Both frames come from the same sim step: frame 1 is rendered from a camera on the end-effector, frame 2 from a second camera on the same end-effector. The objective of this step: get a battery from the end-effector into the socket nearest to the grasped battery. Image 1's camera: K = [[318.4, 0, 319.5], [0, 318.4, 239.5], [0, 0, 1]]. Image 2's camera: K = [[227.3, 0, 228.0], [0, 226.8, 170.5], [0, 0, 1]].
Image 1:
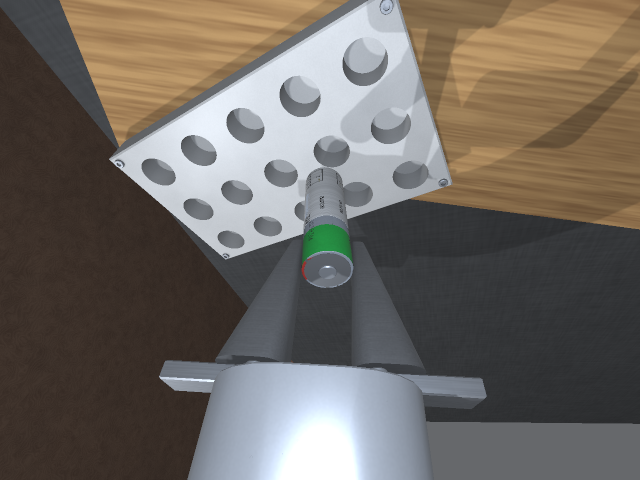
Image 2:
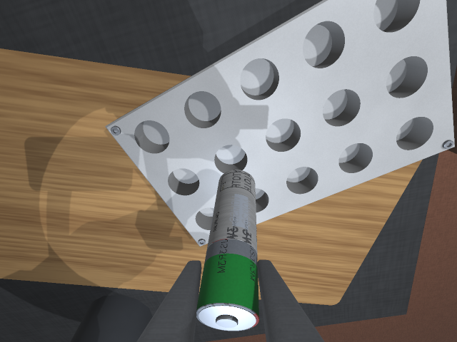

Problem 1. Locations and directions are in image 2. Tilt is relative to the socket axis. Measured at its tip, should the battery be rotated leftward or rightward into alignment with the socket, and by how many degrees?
Leftward, 5°

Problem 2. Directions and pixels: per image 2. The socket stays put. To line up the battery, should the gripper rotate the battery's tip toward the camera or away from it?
Rotate the tip 8° away from the camera.

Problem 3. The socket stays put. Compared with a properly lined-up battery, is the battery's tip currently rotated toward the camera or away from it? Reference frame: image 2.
The tip is rotated 8° toward the camera.

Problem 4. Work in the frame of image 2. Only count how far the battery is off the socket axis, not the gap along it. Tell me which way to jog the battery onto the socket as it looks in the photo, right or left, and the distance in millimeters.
Left, 3 millimeters

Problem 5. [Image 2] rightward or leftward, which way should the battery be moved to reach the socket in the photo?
leftward
